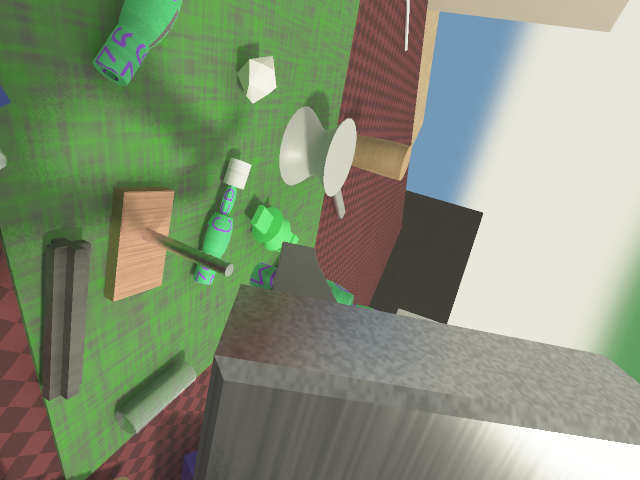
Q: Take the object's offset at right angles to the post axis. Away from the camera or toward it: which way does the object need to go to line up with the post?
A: toward
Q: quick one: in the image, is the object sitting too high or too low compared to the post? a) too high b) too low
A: a
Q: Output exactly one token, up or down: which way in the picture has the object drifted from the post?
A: up
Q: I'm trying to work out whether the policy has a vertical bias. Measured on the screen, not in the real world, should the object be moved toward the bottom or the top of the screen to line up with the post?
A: Bottom
